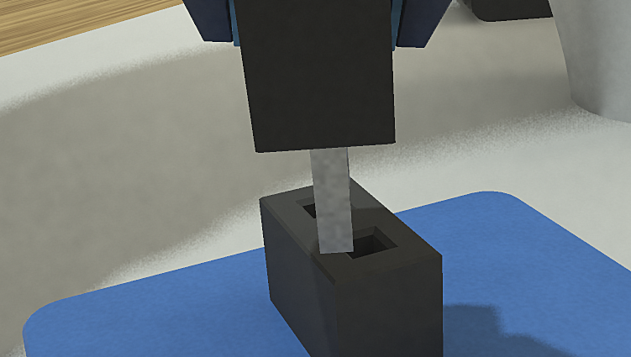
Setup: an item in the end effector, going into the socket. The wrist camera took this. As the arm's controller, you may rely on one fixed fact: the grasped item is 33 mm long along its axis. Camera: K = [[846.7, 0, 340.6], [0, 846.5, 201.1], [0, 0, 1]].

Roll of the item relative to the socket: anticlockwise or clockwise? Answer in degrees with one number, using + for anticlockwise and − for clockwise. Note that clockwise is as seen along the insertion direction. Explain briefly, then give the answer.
Across its tip, its midline runs from x=320, y=212 to x=351, y=210
Matched to the socket, that would run from x=321, y=215 to x=349, y=206
So it's rolled about 23° clockwise
Final answer: -23

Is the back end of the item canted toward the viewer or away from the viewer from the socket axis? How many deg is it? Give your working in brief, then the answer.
If it were straight, the item would be seen about 63° from end-on
It's seen about 55° from end-on
Its back end leans 63 - 55 = 8° toward the viewer, so its tip points away from the viewer
Final answer: toward, 8°

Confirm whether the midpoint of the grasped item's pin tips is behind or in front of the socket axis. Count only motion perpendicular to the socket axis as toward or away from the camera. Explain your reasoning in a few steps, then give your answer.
Tip at x=335, y=211, socket at x=343, y=222
Gap along the axis ≈ 5.8 mm
Pushed straight in, it lands at x=338, y=255
Its miss has a component of 32.5 px toward the viewer
Scale that way ≈ 3.87 px/mm
Offset = 32.5 / 3.87 = 8.4 mm
Final answer: in front
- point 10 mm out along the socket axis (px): x=338, y=149
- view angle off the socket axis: 63°
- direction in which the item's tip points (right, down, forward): [0.07, 0.82, 0.56]
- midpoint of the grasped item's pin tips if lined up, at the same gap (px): x=340, y=180
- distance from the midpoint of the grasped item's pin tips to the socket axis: 8.4 mm
